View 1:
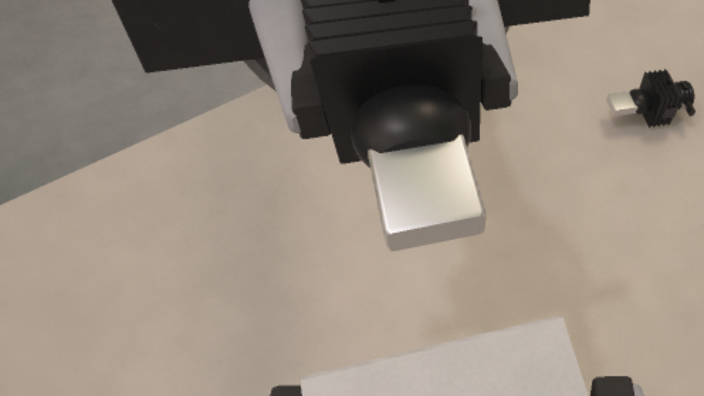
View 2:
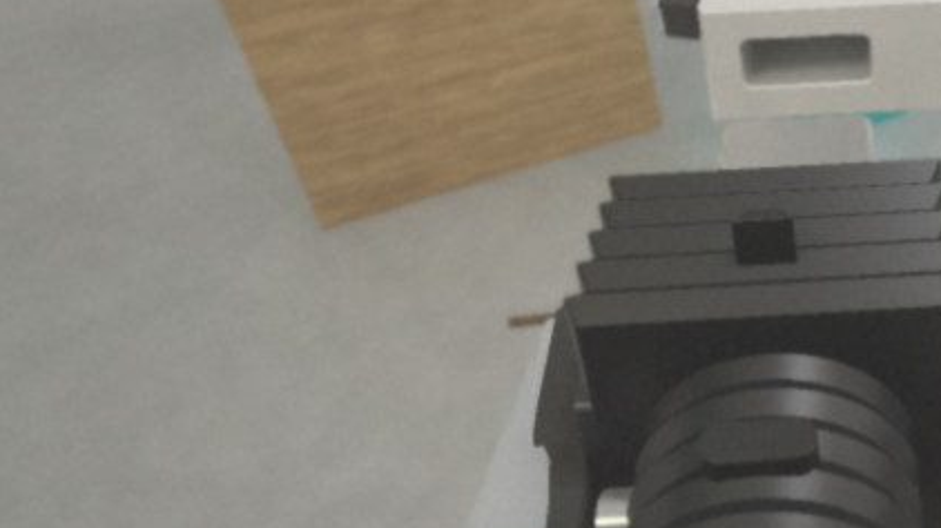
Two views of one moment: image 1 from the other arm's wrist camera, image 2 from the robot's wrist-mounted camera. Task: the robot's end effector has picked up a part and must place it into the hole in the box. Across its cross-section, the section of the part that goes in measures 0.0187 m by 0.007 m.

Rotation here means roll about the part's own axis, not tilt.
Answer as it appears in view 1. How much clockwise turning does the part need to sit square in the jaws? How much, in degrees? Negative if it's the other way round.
0
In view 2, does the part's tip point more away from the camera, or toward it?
Away
